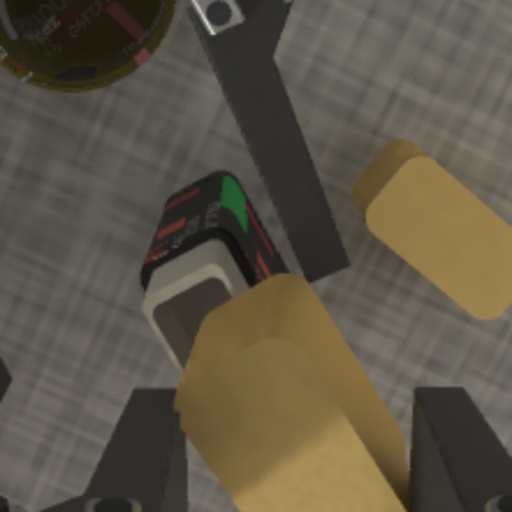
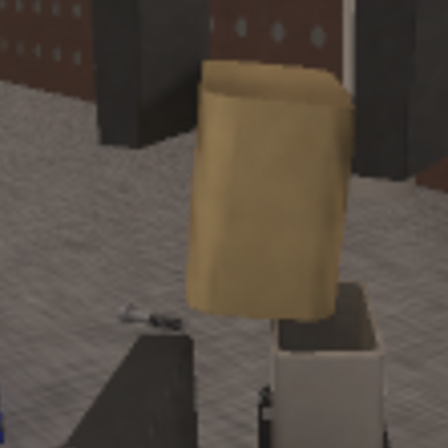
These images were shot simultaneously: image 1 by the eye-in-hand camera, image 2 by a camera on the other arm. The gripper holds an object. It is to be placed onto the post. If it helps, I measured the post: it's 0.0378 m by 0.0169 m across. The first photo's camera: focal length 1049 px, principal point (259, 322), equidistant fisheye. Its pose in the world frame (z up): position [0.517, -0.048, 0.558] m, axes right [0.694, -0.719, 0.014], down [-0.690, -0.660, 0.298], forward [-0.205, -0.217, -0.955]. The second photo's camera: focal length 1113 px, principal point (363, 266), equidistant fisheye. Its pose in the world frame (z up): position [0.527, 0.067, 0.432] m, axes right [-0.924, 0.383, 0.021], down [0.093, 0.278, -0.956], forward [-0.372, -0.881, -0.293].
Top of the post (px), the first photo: (226, 366)
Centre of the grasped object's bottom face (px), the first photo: (304, 389)
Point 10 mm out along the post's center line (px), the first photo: (225, 384)
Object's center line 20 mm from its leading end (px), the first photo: (300, 436)
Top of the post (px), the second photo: (323, 314)
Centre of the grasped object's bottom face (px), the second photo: (254, 274)
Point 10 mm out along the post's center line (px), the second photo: (324, 255)
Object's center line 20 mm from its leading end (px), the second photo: (266, 158)
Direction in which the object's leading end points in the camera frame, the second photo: [-0.12, 0.95, 0.28]
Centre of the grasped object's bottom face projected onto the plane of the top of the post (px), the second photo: (254, 295)
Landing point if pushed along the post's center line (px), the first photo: (303, 382)

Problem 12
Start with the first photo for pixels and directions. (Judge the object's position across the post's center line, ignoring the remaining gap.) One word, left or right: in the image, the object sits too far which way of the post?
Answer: right

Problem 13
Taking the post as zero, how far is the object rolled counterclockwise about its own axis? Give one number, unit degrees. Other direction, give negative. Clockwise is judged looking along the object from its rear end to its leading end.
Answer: 4

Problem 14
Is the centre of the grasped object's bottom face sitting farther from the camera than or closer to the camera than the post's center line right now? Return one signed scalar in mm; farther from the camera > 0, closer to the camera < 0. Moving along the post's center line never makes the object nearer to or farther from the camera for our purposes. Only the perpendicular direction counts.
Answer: 4

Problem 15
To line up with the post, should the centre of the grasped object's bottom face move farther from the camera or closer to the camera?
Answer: Closer

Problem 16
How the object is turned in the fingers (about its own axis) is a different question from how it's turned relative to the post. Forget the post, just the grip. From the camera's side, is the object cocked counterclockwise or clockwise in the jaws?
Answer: counterclockwise

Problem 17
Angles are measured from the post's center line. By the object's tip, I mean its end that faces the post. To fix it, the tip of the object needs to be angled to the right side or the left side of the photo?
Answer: It needs to be angled to the left side.

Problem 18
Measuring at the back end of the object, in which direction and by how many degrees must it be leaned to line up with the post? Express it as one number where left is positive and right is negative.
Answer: -5°

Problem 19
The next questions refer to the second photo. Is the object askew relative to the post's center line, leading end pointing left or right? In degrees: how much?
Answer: 6 degrees left

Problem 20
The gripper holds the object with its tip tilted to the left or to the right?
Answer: The tip is tilted to the left.
